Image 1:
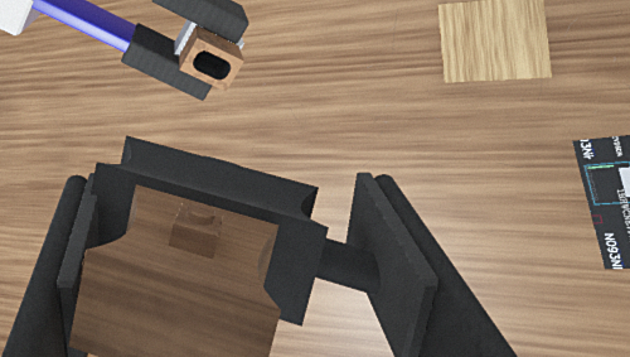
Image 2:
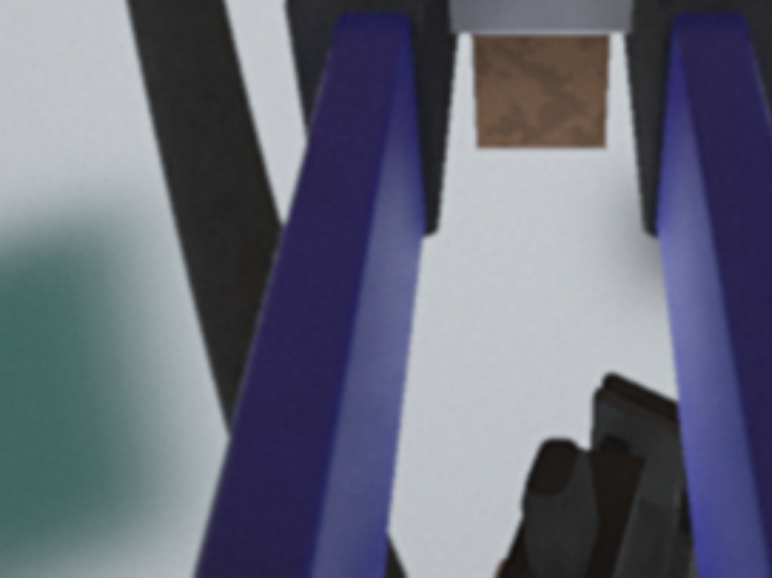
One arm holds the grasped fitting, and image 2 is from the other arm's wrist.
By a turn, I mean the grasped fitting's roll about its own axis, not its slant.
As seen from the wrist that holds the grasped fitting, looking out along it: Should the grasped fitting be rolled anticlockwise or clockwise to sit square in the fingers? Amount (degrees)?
12° anticlockwise
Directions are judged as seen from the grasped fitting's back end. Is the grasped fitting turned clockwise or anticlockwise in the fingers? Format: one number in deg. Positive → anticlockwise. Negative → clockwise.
-12
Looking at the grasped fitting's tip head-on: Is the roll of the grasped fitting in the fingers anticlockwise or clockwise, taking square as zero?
Anticlockwise
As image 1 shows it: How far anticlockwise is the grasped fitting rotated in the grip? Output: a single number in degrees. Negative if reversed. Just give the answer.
-12
